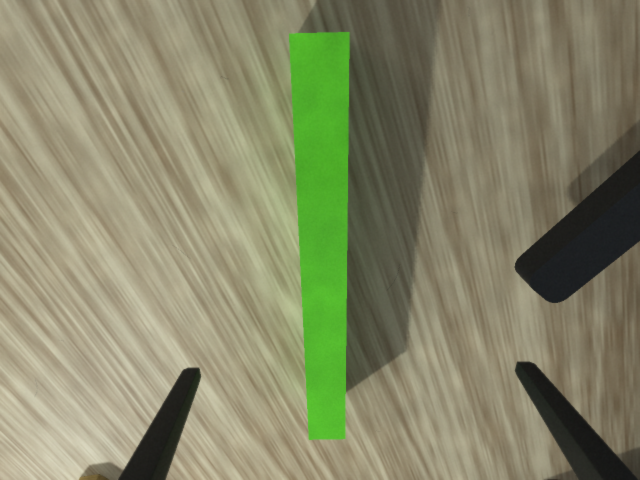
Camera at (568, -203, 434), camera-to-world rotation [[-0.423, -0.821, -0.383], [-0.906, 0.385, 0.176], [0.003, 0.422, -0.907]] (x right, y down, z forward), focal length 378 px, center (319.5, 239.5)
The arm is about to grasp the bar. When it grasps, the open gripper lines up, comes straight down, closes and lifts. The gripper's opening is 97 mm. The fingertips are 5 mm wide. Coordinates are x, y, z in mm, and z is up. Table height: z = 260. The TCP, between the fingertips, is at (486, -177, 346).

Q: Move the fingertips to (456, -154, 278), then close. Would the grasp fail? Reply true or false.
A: false

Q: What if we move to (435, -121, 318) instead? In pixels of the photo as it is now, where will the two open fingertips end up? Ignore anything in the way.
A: (171, 444) and (386, 441)

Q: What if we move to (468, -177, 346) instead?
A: (228, 410) and (526, 405)
